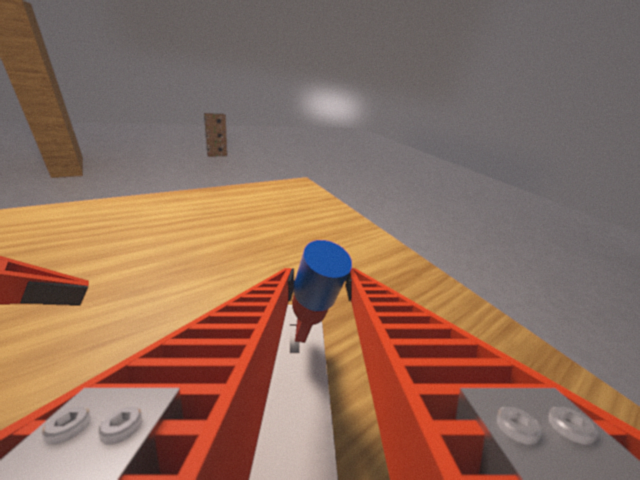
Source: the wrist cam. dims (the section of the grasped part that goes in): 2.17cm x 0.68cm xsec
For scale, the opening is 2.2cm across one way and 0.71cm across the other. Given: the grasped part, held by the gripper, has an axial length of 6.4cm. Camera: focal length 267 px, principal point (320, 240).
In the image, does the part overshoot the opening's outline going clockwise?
Yes.

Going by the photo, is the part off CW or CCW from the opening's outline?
It's off 6° CW.

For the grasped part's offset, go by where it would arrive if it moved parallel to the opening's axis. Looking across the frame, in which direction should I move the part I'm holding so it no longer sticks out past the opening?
To the left.

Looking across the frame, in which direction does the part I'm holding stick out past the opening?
To the right.

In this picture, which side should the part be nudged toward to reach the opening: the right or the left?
It should be nudged toward the left.

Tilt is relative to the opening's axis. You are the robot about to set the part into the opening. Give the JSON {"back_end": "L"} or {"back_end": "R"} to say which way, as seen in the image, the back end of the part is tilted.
{"back_end": "R"}

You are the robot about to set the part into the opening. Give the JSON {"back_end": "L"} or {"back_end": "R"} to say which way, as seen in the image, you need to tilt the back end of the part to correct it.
{"back_end": "L"}

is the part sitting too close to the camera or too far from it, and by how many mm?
too close to the camera, 2 mm

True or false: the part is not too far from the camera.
True
